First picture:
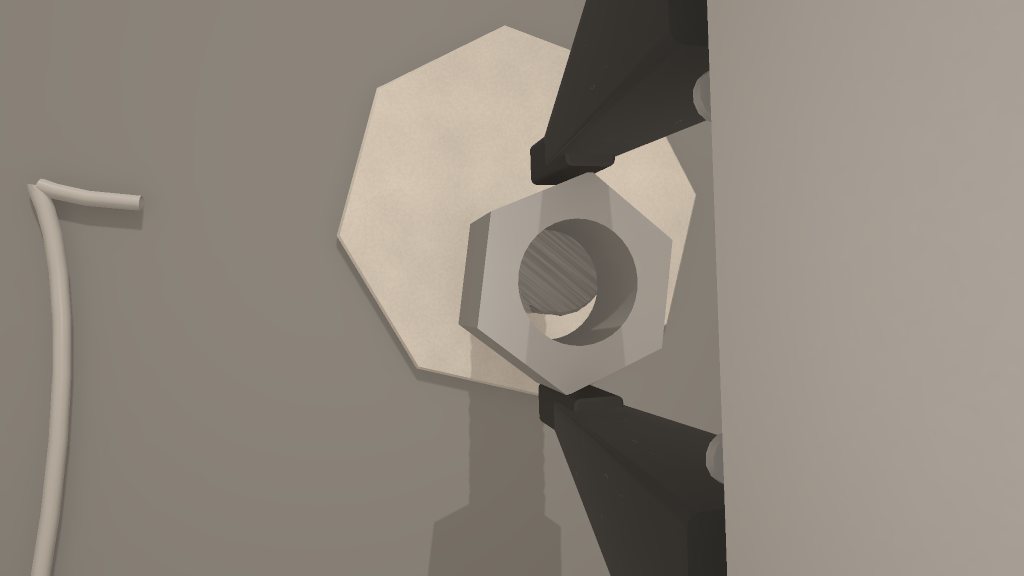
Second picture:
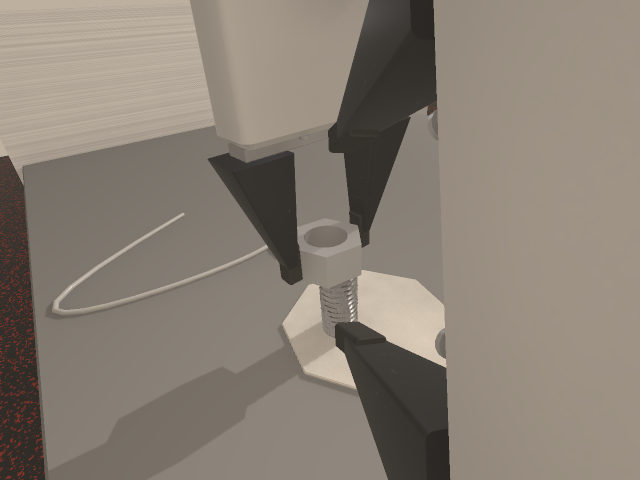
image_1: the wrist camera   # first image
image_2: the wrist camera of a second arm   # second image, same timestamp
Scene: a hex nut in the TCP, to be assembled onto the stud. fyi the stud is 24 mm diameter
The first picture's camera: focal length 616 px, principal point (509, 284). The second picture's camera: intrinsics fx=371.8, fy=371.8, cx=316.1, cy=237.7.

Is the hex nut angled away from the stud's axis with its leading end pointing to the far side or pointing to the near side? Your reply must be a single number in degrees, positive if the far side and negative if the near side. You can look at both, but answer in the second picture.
0
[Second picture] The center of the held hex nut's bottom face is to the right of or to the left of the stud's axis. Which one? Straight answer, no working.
left
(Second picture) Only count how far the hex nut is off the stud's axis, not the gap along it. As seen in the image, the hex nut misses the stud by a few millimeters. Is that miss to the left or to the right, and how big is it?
To the left, 6.1 mm
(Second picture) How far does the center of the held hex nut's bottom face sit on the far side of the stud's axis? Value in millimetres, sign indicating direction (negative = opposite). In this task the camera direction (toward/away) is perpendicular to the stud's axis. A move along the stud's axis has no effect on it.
0.4
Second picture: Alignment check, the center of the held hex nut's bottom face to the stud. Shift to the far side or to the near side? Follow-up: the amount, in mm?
0.4 mm to the near side
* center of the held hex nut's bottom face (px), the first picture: (546, 284)
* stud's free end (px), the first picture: (560, 265)
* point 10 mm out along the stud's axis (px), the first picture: (576, 263)
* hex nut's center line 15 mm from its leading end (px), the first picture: (569, 282)
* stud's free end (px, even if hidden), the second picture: (337, 268)
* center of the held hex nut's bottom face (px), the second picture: (327, 265)
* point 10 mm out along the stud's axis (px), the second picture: (336, 254)
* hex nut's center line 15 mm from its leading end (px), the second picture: (326, 244)
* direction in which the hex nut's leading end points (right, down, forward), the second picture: [0.06, 0.86, 0.50]
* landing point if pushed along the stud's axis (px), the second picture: (327, 268)
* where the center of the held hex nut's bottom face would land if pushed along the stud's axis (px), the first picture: (544, 284)
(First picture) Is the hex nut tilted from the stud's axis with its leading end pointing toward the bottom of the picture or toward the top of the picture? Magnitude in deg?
1° down
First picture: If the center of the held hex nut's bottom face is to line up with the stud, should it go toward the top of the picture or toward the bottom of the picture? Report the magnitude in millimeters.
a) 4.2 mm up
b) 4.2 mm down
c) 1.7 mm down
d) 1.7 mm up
a
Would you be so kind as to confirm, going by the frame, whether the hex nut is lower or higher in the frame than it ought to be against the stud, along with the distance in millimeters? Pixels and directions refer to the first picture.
Lower, 4.2 mm
